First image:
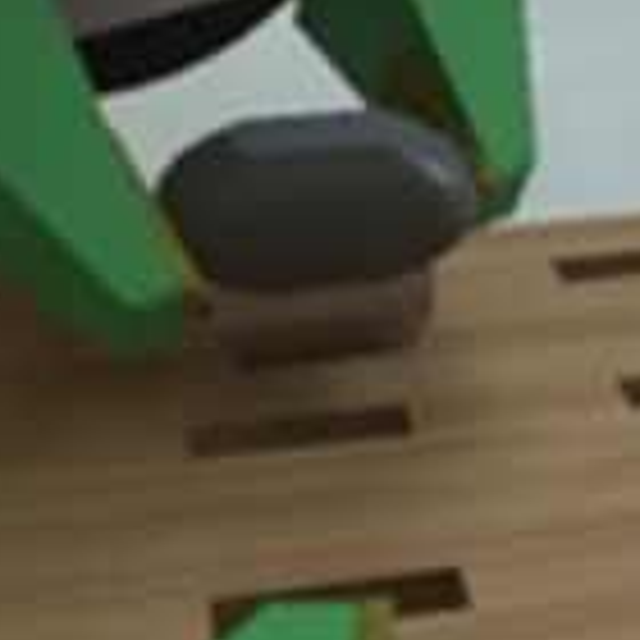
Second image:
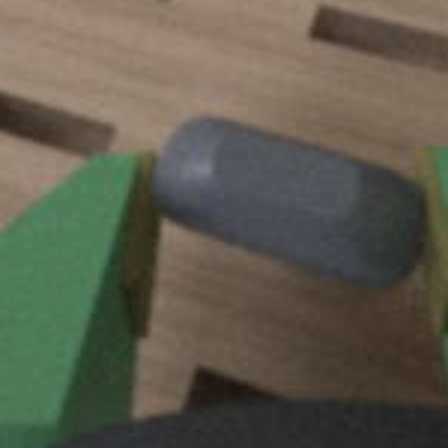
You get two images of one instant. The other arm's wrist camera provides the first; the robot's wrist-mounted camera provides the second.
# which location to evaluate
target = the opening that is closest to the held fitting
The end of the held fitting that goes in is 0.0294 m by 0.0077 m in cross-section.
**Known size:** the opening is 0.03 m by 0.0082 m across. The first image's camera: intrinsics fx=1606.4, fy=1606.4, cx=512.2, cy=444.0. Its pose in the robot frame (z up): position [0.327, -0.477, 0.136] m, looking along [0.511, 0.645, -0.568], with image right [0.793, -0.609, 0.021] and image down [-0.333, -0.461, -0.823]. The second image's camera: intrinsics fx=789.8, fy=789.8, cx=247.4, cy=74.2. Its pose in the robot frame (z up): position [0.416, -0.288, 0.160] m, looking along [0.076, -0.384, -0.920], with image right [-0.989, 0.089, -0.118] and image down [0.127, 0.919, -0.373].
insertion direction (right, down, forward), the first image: [-0.02, 0.82, 0.57]
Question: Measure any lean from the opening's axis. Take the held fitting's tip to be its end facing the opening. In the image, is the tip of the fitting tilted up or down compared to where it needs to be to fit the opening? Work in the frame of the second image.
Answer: down
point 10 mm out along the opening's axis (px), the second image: (331, 201)
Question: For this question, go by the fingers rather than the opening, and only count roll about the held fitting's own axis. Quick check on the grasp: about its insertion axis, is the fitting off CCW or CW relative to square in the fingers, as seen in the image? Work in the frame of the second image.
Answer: CW
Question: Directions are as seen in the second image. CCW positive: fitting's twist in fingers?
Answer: -20°
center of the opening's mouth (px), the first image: (299, 430)
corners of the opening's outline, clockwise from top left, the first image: (184, 426), (404, 402), (415, 434), (189, 461)
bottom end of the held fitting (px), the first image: (322, 347)
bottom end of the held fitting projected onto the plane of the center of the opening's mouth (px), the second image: (293, 253)
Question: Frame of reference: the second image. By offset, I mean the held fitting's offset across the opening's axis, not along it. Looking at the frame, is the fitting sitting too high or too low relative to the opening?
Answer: Too low
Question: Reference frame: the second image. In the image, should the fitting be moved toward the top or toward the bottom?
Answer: Top
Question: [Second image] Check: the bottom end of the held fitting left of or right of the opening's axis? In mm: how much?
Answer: 7.3 mm left
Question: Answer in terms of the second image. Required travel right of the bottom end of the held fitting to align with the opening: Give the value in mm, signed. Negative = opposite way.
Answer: 7.3
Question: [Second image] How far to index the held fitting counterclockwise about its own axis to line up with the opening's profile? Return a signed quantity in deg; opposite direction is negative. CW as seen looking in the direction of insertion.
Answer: 0
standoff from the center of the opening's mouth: 7.1 mm
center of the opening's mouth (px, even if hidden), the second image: (332, 213)
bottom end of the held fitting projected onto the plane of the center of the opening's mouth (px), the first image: (324, 391)
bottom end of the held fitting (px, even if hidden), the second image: (291, 246)
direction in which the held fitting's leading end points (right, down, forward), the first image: [-0.05, 0.74, 0.67]
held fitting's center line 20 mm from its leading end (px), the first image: (317, 226)
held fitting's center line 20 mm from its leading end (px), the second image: (287, 207)
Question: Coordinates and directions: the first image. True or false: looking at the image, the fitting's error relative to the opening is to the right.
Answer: True
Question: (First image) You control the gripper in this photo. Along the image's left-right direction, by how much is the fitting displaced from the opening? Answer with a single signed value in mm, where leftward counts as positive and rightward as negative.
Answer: -3.7 mm
